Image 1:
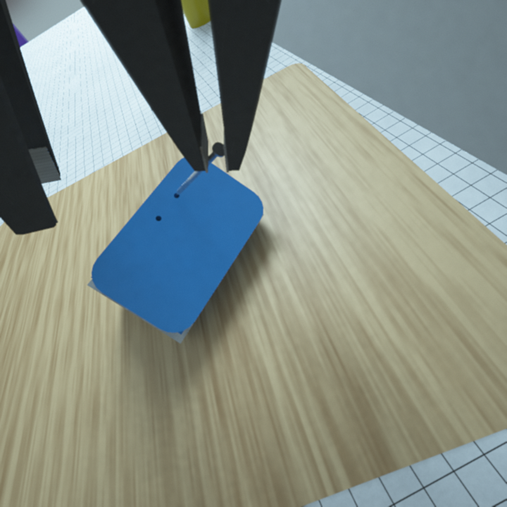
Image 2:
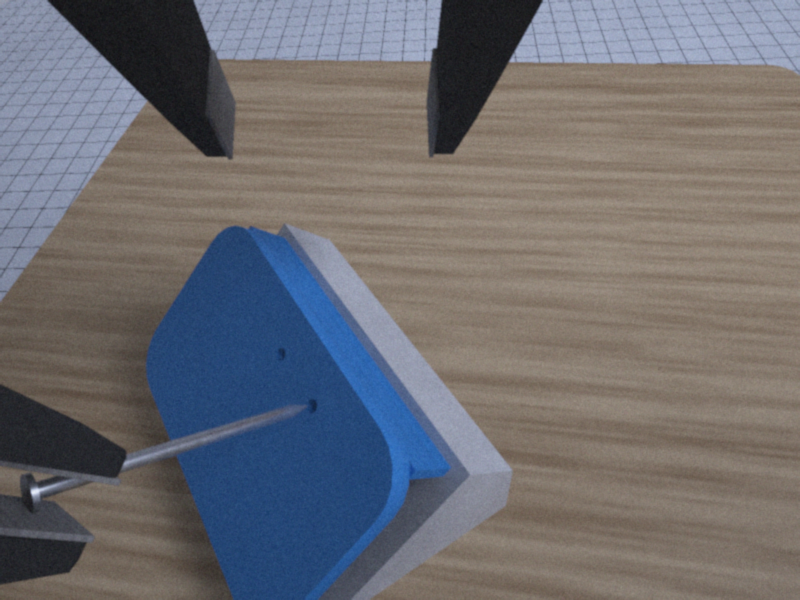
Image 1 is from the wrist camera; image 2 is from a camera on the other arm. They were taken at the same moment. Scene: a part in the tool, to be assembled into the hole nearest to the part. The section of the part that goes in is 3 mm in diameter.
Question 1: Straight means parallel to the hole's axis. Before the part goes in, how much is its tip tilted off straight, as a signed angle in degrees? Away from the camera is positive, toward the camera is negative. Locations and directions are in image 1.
+2°
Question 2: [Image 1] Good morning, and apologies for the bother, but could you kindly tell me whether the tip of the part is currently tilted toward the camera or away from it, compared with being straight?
Away
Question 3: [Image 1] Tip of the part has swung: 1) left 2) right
1
